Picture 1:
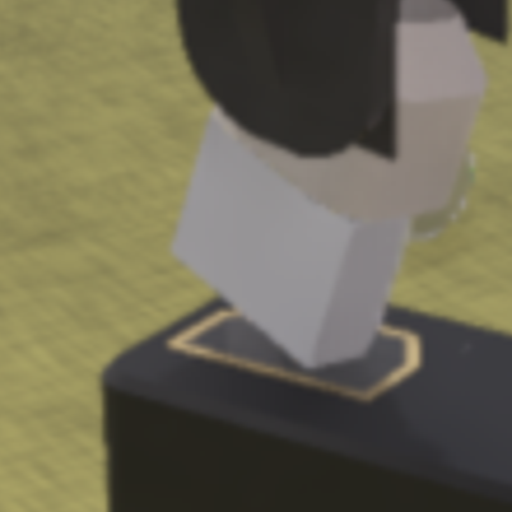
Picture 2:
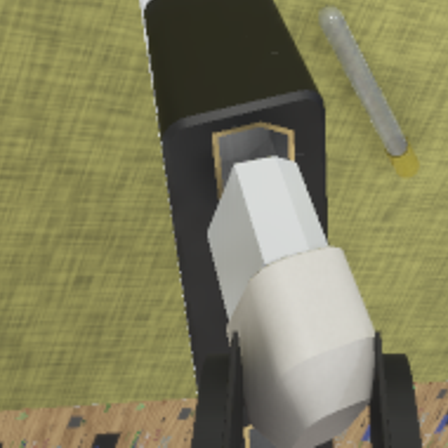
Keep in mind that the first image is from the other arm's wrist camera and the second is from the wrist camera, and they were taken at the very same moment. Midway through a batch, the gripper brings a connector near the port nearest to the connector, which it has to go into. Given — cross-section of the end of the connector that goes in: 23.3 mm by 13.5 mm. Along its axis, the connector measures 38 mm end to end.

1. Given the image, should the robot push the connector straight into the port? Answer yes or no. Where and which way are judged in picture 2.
No. Swing the connector's rear end 17° to the near side, pivoting on its leading end. Turn it 14° counterclockwise, as seen from its rear end. Shift the connector 1.7 mm right and 1.9 mm to the far side. Then push it straight in.
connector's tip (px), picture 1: [284, 300]
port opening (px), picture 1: [307, 344]
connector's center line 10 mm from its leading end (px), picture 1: [308, 220]
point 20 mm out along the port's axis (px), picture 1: [304, 171]
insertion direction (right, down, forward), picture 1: [0.01, 0.95, 0.33]
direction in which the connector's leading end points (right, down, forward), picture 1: [-0.28, 0.87, 0.40]
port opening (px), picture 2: [256, 174]
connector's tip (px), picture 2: [252, 192]
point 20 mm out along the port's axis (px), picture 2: [282, 259]
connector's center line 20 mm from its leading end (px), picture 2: [287, 301]
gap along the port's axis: 5.5 mm
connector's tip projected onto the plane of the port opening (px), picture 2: [246, 170]
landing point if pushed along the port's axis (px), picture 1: [284, 347]
